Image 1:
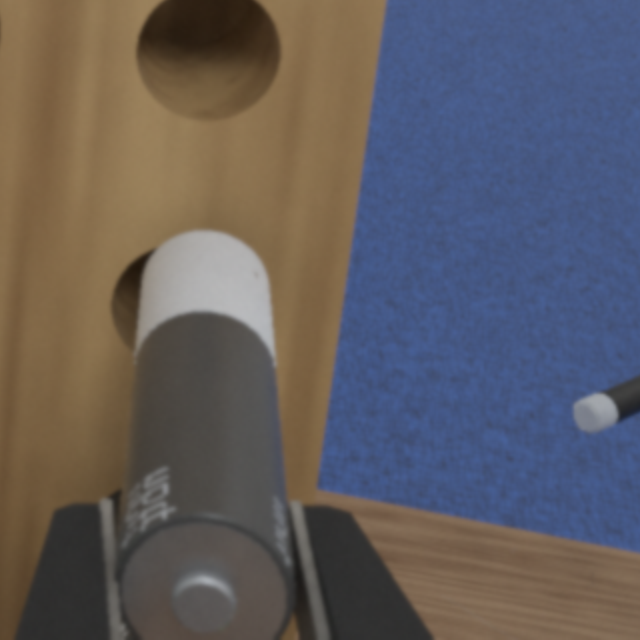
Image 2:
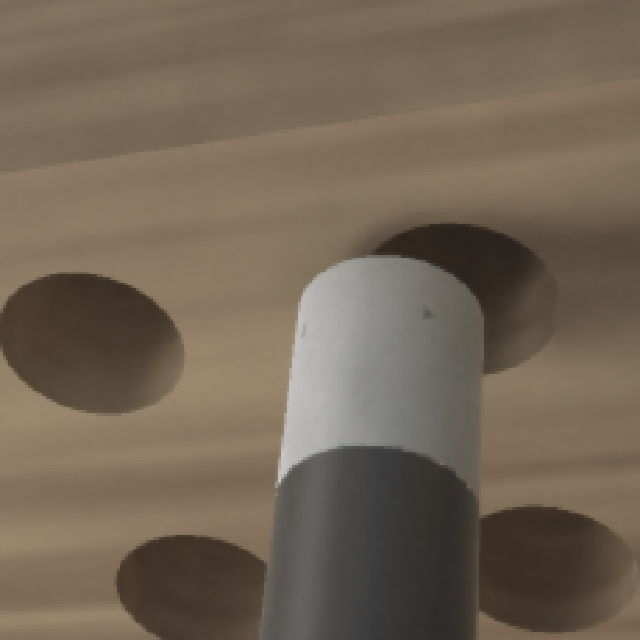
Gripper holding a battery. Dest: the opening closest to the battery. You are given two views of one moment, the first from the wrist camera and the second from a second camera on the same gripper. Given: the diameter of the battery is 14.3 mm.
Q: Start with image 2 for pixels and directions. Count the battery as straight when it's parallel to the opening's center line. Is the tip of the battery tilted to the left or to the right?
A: The tip is tilted to the left.

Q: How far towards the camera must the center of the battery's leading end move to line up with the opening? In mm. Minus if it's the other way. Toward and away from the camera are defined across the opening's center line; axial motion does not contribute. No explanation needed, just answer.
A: -1

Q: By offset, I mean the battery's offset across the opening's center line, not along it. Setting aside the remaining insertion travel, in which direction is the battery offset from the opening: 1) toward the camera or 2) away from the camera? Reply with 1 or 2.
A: 1

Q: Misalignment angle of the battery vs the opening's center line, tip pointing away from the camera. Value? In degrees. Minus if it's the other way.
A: -5.0

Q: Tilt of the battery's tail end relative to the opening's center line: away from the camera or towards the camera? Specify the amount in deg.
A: Away, 5.0°
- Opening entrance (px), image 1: [179, 306]
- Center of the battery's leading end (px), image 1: [205, 287]
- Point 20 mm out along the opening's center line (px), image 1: [193, 405]
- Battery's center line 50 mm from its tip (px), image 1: [203, 596]
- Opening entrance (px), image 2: [457, 302]
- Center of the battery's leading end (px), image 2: [390, 316]
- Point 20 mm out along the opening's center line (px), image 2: [442, 494]
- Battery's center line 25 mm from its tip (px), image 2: [370, 593]
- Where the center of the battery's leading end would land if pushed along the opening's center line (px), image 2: [394, 288]
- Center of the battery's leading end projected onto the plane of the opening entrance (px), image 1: [202, 273]

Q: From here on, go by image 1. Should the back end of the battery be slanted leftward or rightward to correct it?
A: It should be slanted rightward.
